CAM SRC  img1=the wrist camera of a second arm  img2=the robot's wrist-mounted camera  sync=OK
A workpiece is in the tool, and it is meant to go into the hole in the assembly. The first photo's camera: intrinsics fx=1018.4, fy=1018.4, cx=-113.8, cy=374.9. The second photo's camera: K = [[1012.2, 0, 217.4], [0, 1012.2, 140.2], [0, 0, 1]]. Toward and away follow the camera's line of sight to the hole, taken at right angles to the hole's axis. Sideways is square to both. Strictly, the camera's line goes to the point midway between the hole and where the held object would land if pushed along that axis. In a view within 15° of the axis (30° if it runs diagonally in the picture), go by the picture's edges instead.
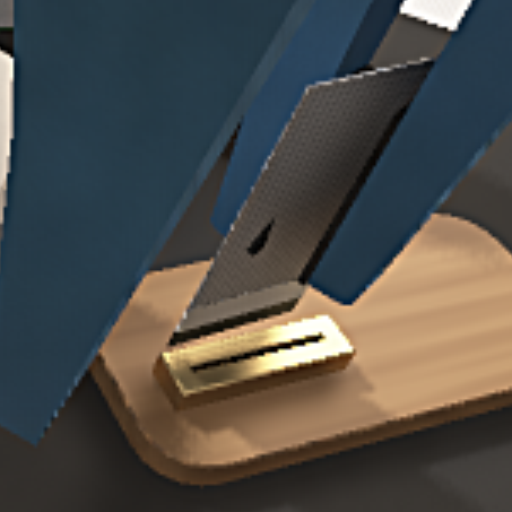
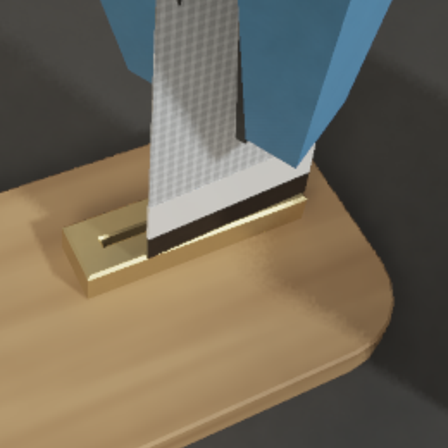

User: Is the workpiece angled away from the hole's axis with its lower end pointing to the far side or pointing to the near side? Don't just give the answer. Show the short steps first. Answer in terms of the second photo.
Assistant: If it were straight, the workpiece would be seen about 35° from end-on
It's seen about 39° from end-on
Its upper end leans 39 - 35 = 4° to the far side, so its lower end points to the near side
Answer: Near side

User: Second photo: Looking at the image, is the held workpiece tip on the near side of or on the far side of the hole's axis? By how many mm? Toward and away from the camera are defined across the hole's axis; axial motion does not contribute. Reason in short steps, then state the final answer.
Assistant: The second photo: lower end at [228, 222], hole at [188, 211]
The first photo: lower end at [230, 328], hole at [258, 351]
Let g be the gap along the axis, d the offset away from the second photo's camera, and s the offset to the right in the second photo
s ≈ 5.4 mm
In the second photo it looks -0.6 mm out along the axis: 0.57 g + 0.82 d - 0.03 s = -0.6
In the first photo it looks 1.6 mm out along the axis: 0.7 g - 0.69 d - 0.17 s = 1.6
Solving: g = 1.8 mm, d = -1.8 mm
Answer: Near side, 1.8 mm

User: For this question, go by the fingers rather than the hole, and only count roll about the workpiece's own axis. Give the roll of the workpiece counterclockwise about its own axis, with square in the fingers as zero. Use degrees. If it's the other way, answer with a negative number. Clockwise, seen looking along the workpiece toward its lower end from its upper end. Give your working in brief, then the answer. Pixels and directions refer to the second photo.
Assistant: Across its lower end, its midline runs from [150, 256] to [300, 191]
Square in the fingers, that would run from [178, 281] to [273, 170]
So it's rolled about 26° clockwise
Answer: -26

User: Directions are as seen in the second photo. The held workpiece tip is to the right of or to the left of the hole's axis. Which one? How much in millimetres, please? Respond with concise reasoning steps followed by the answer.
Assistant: Lower end at [228, 222], hole at [188, 211]
Gap along the axis ≈ 1.8 mm
Pushed straight in, it lands at [226, 230]
Its miss has a component of 41.3 px right
Scale that way ≈ 7.62 px/mm
Offset = 41.3 / 7.62 = 5.4 mm
Answer: Right, 5.4 mm

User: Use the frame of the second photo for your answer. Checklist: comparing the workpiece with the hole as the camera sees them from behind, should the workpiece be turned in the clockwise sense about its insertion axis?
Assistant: Yes

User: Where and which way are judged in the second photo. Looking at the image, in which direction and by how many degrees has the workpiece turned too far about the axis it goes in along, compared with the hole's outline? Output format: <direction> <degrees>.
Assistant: counterclockwise 3

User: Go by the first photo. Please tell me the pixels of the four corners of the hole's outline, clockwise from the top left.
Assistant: [190, 365], [321, 333], [325, 339], [194, 370]

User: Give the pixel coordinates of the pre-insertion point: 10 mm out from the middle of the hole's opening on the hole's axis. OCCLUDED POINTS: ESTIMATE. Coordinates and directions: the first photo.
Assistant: [280, 311]

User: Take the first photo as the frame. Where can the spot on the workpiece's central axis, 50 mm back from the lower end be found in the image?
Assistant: [376, 92]

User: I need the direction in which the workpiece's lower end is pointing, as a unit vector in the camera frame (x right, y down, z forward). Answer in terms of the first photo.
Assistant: [-0.08, 0.54, 0.84]

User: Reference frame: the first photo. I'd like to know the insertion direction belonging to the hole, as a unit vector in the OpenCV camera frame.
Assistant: [-0.05, 0.61, 0.79]

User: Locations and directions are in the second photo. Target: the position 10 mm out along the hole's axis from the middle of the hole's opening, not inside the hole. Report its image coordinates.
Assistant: [195, 165]

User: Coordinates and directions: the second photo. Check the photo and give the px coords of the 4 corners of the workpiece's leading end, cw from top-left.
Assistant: [149, 255], [299, 190], [301, 192], [151, 257]

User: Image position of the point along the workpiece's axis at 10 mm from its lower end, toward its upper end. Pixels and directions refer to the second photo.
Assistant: [234, 171]

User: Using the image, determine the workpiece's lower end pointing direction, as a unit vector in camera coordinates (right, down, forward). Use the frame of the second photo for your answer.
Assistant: [-0.07, 0.68, 0.73]

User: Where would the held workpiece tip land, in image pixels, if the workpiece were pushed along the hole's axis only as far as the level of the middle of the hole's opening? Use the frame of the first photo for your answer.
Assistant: [227, 335]

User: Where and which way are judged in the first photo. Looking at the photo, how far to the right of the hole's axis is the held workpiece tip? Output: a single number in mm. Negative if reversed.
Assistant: -5.7
